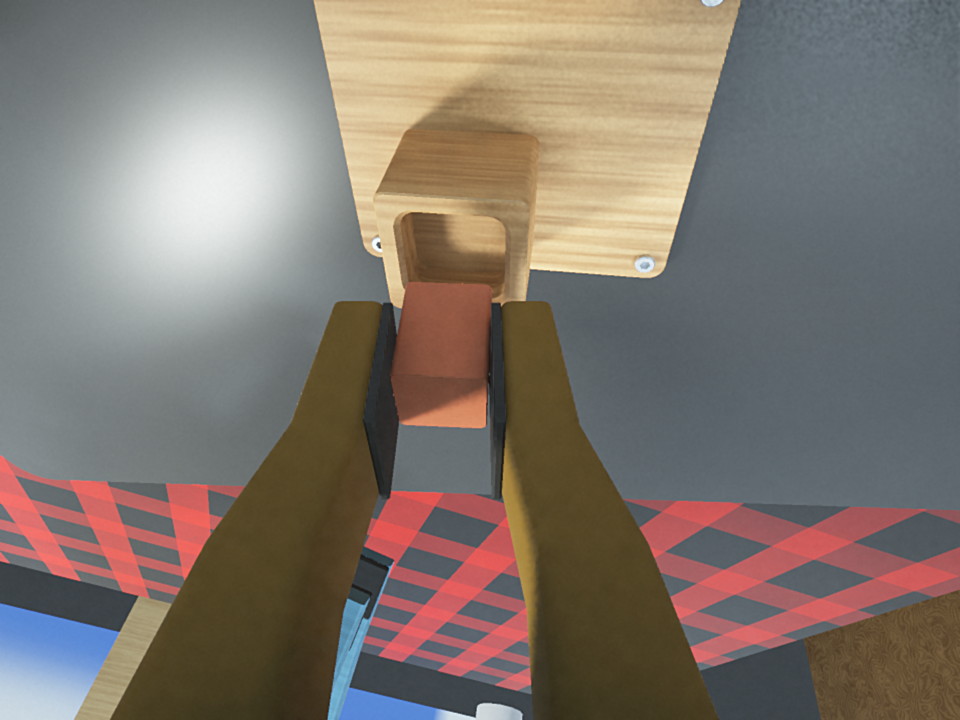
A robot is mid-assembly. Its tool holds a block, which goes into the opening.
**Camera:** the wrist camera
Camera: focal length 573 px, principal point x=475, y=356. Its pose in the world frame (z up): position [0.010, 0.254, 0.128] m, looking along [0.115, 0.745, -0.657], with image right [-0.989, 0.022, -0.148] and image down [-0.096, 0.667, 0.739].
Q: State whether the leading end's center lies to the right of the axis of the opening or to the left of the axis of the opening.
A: Right
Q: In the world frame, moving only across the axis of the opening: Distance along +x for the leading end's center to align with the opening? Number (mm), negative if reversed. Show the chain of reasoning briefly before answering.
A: Move right ≈ -2.2 mm, along [-0.97, 0.24, 0.00]
Move to the far side ≈ -6.5 mm, along [0.24, 0.97, 0.00]
x: -2.2 × -0.97 + -6.5 × 0.24 = 0.6 mm
Answer: +0.6
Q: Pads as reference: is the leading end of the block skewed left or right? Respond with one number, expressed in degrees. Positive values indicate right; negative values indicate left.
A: +3
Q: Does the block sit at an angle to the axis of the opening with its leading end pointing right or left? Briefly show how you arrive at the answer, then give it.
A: Leading end at x=450, y=311
20 mm back along its center line: x=442, y=388
If it were straight, that would be at x=432, y=382
The difference has a component of 11.3 px right
At about 5.14 px/mm, that's 11.3 / 5.14 = 2.2 mm
Its tail end leans asin(2.2 / 20) = 6° that way, so its leading end points left
Answer: Left
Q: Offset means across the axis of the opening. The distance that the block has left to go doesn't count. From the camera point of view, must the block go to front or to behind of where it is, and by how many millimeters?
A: To front, 6.5 mm
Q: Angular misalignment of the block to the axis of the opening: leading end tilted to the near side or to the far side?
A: Near side
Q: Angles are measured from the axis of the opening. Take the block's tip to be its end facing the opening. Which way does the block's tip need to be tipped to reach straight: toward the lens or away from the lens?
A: Away from the lens, by 3°.
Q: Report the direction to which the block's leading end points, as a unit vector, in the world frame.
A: [0.09, -0.08, -0.99]
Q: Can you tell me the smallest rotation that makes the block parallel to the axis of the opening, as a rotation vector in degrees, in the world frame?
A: [5, 5, 0]
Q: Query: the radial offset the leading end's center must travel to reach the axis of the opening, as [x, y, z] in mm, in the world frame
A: [0.5, -6.8, 0.0]
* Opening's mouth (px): x=453, y=261
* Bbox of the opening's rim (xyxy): [396, 214, 505, 303]
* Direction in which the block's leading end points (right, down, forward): [0.05, -0.80, 0.60]
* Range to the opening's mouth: 12.7 cm
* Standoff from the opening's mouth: 8.7 mm
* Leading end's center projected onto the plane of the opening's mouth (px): x=457, y=285
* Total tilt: 7°
